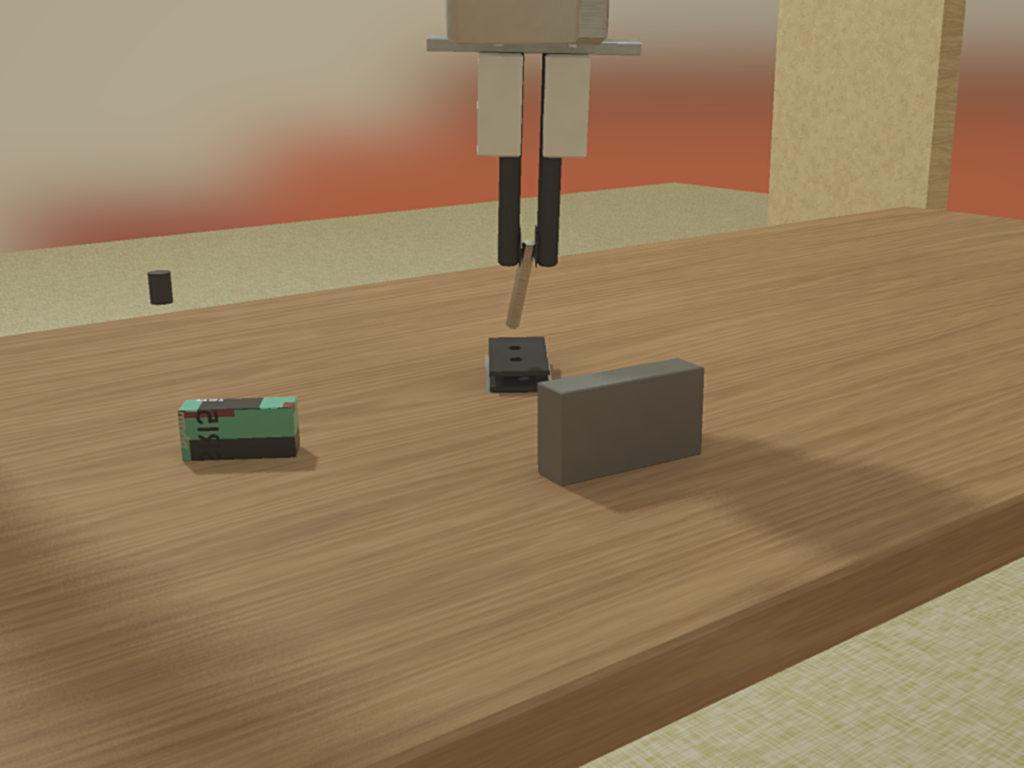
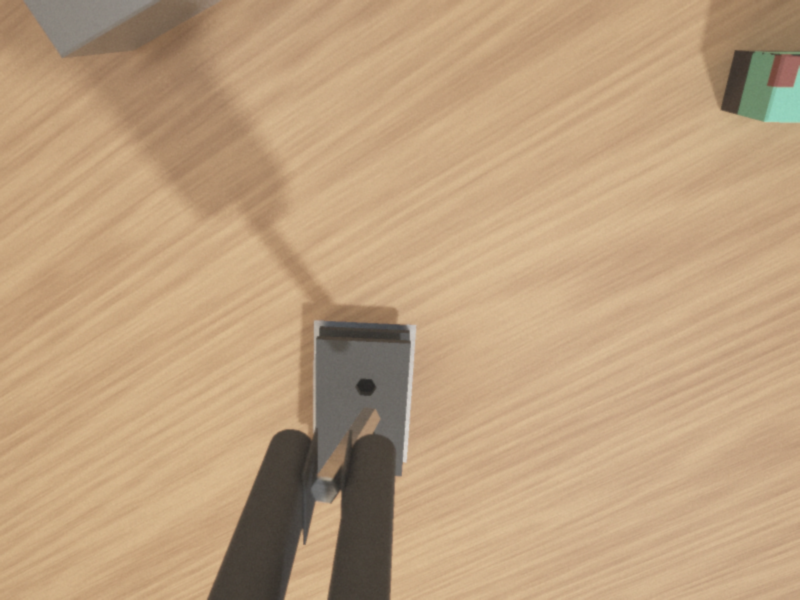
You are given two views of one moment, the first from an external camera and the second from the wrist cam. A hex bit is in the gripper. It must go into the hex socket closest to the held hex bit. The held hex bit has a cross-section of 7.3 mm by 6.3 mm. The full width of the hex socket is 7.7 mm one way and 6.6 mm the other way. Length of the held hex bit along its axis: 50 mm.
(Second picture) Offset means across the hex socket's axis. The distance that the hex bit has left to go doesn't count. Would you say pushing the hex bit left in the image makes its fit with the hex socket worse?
No
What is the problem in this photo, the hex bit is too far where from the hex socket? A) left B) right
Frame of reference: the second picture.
B
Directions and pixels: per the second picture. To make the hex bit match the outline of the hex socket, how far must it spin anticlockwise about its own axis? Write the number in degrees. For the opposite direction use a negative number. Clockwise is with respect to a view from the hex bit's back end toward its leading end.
0
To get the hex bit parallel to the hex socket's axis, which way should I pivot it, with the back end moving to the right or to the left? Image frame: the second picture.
right
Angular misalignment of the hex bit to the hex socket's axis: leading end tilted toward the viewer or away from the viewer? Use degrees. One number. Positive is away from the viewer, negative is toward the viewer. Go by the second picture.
11
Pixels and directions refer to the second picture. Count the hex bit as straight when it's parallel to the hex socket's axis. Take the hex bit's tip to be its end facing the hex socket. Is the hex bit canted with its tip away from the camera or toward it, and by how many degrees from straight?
Tip away from the camera, 11°
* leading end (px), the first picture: (512, 326)
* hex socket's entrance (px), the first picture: (515, 359)
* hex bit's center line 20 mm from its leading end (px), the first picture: (518, 293)
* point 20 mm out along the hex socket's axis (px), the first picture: (515, 324)
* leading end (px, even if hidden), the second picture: (369, 417)
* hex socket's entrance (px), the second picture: (365, 387)
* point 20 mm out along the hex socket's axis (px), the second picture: (363, 418)
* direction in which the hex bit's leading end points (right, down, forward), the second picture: [0.16, -0.14, 0.98]
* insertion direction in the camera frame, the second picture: [-0.01, -0.34, 0.94]
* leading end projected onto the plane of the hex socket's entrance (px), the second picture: (371, 387)
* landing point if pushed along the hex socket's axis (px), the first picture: (512, 359)
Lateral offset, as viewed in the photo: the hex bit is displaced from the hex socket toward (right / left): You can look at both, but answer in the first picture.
Left
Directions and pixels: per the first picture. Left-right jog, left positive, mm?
-1.9 mm
